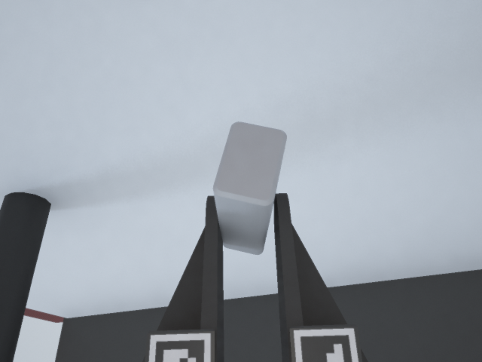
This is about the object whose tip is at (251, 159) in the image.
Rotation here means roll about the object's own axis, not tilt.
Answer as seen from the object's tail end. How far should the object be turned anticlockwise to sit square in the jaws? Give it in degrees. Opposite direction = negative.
-15
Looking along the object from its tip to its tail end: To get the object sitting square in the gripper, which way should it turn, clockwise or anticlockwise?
anticlockwise
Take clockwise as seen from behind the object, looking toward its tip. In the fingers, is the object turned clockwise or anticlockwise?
anticlockwise
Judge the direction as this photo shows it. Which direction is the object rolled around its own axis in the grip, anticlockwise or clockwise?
clockwise
